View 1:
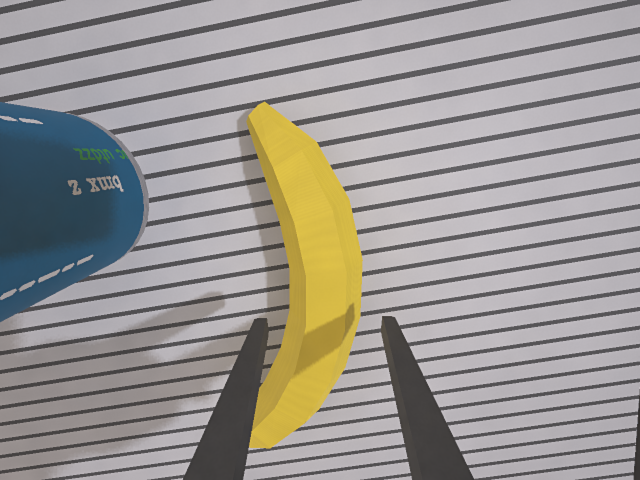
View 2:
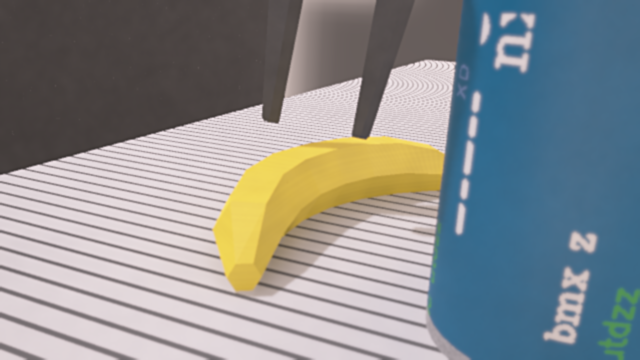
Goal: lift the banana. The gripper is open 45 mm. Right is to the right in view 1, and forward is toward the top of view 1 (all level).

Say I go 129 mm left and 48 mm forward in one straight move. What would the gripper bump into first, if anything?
The can
